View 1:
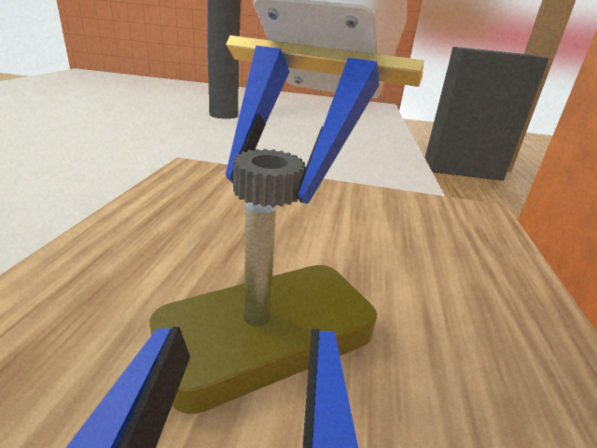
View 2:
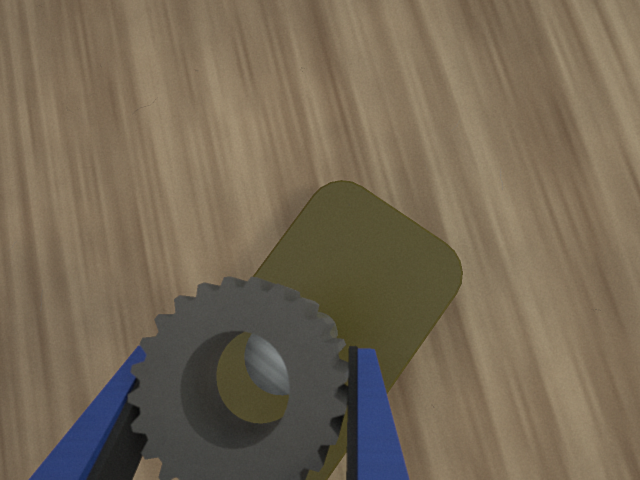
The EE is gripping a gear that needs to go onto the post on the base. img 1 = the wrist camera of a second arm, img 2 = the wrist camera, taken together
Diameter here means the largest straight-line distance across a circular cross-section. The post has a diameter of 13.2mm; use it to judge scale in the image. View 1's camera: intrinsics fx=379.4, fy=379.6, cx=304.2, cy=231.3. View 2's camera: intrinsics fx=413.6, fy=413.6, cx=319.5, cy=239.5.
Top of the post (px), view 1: (261, 206)
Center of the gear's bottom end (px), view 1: (268, 190)
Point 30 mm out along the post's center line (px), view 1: (263, 136)
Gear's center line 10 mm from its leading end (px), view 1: (269, 168)
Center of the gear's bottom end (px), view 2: (260, 374)
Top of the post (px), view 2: (281, 356)
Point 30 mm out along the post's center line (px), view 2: (227, 391)
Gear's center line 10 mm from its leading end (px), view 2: (241, 384)
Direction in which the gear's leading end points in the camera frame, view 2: [0.12, 0.18, 0.98]
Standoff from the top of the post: 6.9 mm
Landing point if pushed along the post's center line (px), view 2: (269, 368)
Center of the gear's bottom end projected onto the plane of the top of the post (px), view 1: (267, 205)

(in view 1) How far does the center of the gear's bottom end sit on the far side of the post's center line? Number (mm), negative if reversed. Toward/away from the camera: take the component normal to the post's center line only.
0.9

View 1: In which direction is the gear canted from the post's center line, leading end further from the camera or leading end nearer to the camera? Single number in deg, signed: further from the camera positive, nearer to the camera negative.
2.2

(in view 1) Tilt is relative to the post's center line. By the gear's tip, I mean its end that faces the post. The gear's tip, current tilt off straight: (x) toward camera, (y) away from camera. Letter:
y

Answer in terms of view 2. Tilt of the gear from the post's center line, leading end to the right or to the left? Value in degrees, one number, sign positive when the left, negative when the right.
-1.4

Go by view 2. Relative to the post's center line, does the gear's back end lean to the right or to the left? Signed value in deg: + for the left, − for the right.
1.4
